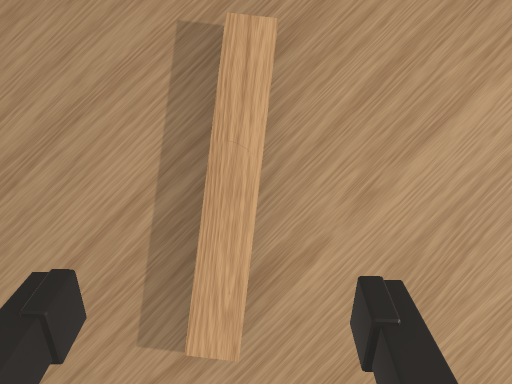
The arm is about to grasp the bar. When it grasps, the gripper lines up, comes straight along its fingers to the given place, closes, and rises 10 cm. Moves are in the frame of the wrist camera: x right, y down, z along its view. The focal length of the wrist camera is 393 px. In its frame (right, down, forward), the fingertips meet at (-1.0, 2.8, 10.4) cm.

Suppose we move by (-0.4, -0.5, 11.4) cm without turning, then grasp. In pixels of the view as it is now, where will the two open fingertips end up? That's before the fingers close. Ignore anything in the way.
(165, 232) and (295, 235)

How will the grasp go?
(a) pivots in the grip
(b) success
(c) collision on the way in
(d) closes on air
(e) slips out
b

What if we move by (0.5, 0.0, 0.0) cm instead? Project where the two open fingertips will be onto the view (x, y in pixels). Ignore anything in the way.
(99, 294) and (372, 300)

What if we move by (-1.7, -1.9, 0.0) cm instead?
(18, 224) and (290, 230)
